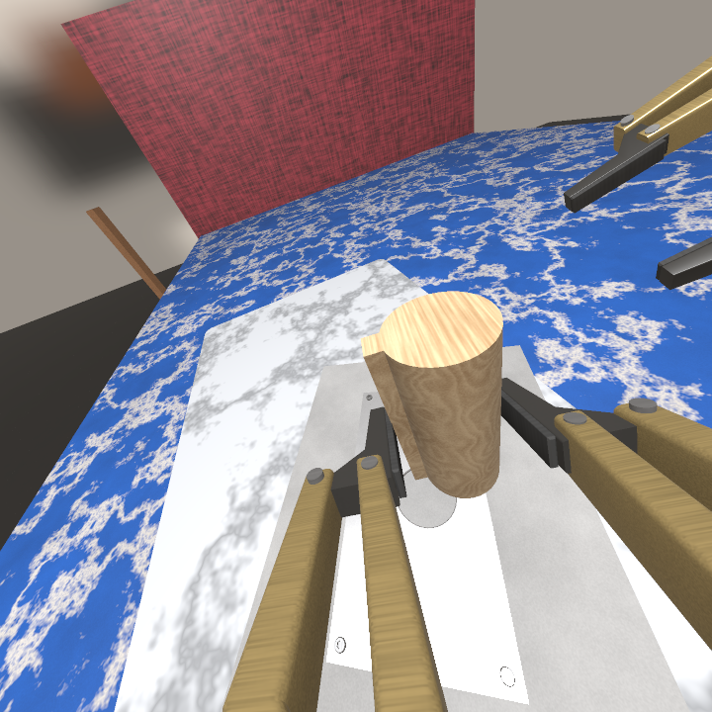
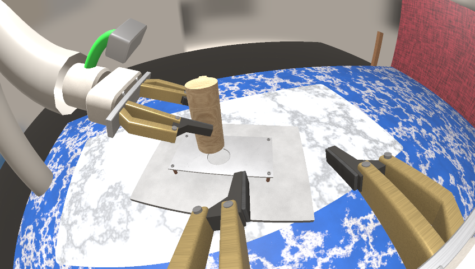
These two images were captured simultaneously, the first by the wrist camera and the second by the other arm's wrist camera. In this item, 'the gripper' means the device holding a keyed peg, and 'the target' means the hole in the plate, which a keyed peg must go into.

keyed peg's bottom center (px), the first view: (459, 460)
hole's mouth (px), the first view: (425, 494)
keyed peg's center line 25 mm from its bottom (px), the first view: (454, 429)
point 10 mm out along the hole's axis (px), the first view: (423, 486)
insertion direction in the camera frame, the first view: [0.26, 0.73, 0.64]
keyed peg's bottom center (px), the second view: (211, 144)
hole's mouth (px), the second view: (218, 156)
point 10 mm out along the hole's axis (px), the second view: (217, 151)
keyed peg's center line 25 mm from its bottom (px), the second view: (208, 127)
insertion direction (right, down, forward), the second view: [0.05, 0.76, 0.65]
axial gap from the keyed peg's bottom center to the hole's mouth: 39.9 mm
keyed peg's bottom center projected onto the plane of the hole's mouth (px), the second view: (215, 166)
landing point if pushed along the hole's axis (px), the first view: (461, 496)
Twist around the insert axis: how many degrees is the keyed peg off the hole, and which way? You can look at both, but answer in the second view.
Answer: 12°, counterclockwise
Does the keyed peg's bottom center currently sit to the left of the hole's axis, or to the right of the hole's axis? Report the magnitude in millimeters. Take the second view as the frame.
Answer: 6.7 mm left
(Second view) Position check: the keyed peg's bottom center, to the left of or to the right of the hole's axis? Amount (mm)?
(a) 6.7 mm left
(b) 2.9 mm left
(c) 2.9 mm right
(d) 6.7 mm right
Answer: a
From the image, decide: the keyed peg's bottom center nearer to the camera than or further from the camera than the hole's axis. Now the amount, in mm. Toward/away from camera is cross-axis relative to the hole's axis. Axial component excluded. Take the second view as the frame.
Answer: 17.5 mm nearer
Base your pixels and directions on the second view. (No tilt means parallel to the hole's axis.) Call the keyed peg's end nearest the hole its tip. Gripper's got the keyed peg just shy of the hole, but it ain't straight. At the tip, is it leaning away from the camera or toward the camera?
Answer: Toward
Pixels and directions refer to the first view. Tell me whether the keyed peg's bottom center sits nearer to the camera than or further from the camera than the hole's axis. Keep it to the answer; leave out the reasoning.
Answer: nearer
